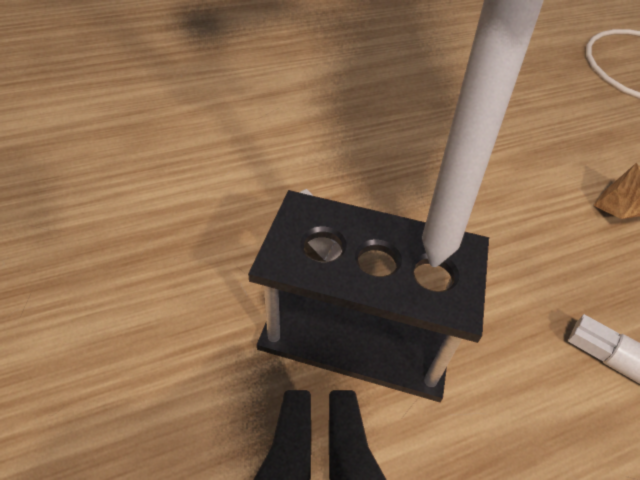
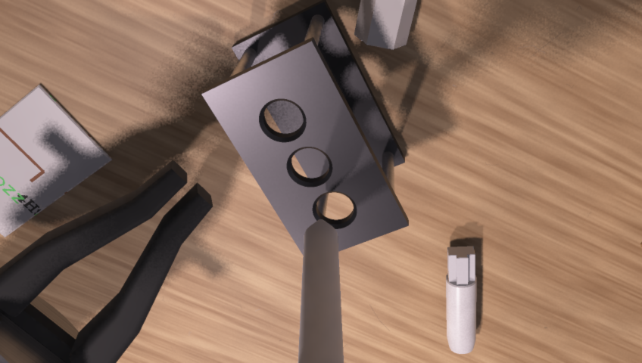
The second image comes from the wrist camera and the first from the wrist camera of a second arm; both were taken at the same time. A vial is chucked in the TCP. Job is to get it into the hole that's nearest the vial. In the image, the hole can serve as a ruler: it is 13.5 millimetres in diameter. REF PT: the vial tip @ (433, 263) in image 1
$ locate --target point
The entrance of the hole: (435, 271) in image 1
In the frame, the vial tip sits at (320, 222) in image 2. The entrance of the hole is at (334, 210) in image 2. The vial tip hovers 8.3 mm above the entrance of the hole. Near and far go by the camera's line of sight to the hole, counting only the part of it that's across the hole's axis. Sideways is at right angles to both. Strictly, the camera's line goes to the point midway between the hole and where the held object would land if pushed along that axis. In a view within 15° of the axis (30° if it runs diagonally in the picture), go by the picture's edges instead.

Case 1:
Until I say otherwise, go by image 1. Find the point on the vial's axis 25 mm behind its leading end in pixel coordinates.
(452, 201)
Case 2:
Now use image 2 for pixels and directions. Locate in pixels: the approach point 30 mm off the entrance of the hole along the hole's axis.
(328, 261)
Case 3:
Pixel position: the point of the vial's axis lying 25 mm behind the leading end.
(320, 261)
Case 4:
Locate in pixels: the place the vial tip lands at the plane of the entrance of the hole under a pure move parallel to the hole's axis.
(322, 210)
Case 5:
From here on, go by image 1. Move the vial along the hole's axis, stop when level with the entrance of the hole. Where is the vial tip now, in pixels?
(428, 279)
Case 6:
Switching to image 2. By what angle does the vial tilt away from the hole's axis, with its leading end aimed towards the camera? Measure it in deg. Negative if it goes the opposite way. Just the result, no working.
-5
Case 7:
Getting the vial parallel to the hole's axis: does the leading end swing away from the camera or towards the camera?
towards
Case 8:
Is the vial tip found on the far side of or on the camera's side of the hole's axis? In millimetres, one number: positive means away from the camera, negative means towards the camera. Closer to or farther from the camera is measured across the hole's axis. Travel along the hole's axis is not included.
0
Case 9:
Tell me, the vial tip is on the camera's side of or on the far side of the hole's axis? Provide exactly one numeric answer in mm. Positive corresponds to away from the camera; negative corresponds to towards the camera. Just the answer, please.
0
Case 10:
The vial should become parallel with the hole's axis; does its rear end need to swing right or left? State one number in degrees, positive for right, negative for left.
-4
